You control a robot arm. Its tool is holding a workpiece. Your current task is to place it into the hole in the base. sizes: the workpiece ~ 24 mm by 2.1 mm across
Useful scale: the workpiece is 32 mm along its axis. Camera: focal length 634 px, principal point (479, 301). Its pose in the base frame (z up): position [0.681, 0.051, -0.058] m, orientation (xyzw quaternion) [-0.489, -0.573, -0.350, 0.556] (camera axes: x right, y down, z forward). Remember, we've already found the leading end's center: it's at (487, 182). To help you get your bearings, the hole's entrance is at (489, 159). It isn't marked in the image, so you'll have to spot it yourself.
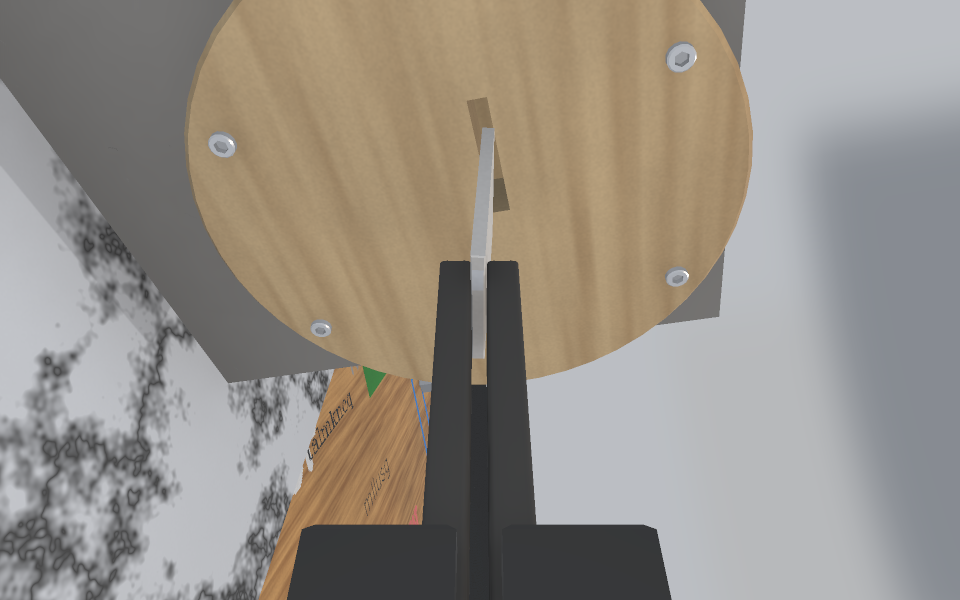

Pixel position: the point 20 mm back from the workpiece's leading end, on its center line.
(482, 257)
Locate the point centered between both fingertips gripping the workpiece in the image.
(479, 294)
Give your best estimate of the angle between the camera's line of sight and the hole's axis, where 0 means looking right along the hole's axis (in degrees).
31
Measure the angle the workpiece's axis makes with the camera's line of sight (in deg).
38
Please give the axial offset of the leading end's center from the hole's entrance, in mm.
9.3
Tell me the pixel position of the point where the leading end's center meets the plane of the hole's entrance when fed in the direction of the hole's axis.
(487, 156)
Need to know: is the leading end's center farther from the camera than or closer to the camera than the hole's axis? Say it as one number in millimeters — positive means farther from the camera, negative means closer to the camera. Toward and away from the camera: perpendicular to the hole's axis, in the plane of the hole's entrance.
-0.5
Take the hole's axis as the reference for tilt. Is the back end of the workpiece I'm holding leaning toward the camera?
No.
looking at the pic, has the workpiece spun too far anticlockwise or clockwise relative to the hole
clockwise
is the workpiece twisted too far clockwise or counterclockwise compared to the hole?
clockwise
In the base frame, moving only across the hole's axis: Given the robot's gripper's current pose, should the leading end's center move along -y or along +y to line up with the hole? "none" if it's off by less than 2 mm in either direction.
none
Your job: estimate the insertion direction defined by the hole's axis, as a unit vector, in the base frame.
[-0.87, 0.49, 0.00]
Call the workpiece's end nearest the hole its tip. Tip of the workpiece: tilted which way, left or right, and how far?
3° to the right
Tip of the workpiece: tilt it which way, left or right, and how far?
3° to the left
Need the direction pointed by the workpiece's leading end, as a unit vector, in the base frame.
[-0.90, 0.43, 0.07]
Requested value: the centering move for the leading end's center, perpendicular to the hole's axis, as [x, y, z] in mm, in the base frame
[0.3, 0.5, 0.4]
